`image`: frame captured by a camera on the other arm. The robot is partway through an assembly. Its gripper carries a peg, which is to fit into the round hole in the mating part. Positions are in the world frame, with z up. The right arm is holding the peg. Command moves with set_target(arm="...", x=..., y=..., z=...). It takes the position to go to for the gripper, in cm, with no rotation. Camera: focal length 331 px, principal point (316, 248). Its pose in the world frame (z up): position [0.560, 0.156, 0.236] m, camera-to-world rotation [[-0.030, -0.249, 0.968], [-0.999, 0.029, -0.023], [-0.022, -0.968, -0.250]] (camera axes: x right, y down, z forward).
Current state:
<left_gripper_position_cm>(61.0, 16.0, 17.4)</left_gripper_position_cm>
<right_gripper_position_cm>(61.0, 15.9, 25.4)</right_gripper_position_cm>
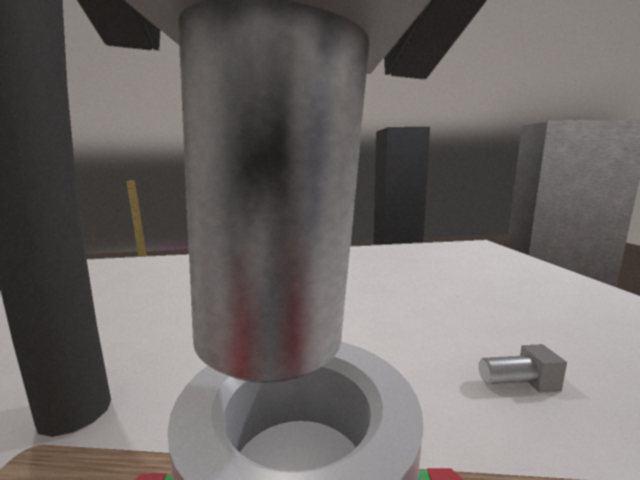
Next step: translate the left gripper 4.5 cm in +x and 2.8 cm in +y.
set_target(arm="left", x=65.5, y=18.8, z=17.4)

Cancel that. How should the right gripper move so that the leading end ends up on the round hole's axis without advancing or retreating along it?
set_target(arm="right", x=60.9, y=15.4, z=25.4)
